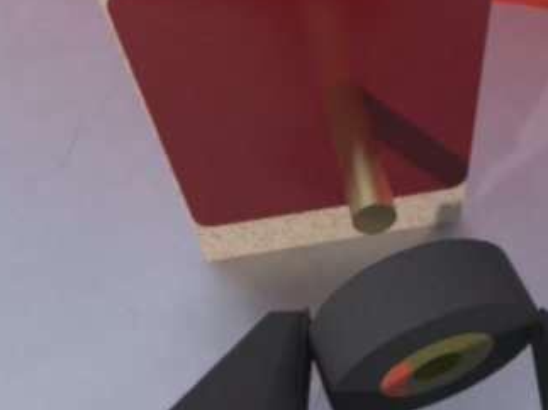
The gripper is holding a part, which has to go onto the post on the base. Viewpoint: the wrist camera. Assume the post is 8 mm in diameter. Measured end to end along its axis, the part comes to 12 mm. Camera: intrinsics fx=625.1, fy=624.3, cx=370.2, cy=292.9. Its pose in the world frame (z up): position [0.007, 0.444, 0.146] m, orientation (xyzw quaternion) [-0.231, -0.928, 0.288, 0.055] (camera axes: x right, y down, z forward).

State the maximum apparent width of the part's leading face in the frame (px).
217 px

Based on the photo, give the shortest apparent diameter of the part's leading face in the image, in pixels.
95 px

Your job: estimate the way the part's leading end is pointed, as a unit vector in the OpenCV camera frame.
[-0.35, -0.81, 0.47]

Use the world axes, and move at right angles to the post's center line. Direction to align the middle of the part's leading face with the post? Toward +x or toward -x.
+x

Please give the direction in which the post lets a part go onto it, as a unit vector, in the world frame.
[-0.29, -0.96, 0.00]

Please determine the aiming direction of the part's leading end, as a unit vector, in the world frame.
[-0.12, -0.99, 0.07]

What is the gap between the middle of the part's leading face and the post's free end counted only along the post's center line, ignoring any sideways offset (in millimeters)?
17.4 mm

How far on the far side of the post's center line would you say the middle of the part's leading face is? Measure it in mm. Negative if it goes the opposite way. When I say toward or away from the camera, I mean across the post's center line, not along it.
2.1

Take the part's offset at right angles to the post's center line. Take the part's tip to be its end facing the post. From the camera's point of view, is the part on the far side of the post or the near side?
The far side

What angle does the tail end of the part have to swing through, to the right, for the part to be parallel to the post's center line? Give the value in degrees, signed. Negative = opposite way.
-9.2

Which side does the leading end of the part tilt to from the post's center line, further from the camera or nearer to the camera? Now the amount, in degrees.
nearer, 5.6°

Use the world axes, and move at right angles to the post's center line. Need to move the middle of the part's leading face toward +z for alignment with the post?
yes

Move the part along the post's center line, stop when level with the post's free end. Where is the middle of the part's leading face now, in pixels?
(387, 224)

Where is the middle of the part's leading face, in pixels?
(408, 304)

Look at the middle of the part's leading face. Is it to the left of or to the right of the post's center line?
right

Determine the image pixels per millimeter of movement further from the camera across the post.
3.7

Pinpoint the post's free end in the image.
(374, 219)

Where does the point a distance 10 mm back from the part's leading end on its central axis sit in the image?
(433, 357)

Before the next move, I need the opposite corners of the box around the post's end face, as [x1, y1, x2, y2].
[352, 203, 397, 234]

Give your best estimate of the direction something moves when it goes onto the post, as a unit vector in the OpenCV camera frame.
[-0.18, -0.81, 0.55]

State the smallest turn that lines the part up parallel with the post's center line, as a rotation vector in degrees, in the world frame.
[4, -1, -10]
